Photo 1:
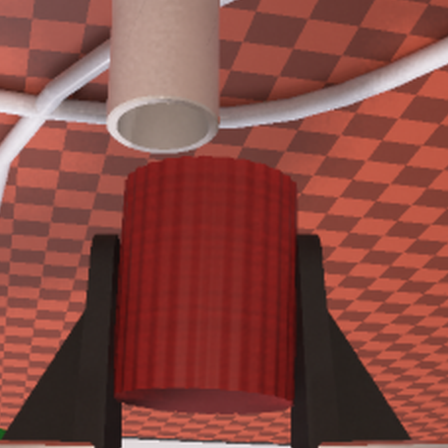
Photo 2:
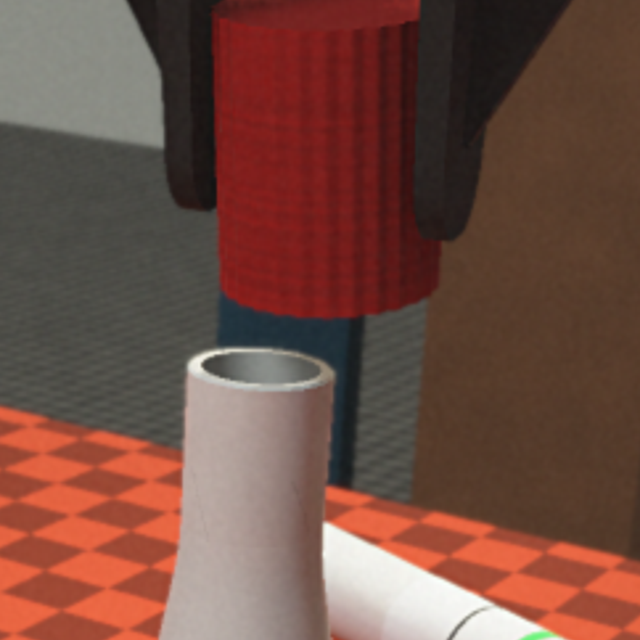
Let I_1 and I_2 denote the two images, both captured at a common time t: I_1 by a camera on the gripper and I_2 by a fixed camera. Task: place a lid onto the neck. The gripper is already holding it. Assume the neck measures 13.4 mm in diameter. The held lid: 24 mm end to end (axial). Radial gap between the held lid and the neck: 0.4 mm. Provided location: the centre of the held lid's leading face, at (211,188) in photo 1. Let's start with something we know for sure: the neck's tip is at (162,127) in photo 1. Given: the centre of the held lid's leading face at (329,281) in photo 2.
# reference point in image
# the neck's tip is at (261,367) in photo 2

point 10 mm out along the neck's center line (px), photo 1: (161,203)
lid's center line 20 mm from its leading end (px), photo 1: (204,362)
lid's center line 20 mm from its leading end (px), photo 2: (327,56)
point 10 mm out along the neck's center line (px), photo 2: (267,259)
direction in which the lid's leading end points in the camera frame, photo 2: [0.03, 0.89, 0.45]
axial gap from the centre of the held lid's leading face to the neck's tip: 8.6 mm
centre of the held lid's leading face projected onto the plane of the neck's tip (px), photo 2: (323,373)
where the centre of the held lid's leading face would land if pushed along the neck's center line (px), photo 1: (211,123)
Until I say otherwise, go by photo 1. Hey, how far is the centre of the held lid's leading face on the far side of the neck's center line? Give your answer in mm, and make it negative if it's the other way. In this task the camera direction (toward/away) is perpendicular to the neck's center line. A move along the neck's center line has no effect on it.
-1.0
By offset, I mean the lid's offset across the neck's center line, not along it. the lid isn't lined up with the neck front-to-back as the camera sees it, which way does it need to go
back, away from the camera
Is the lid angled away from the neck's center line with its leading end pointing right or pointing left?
right
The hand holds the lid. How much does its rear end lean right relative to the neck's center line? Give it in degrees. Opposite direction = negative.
-2
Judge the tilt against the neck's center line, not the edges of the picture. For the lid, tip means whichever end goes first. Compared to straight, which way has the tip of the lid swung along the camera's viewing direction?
Toward the camera
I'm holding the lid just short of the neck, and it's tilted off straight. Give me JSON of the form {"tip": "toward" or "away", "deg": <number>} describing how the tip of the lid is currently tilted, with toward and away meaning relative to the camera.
{"tip": "toward", "deg": 6}
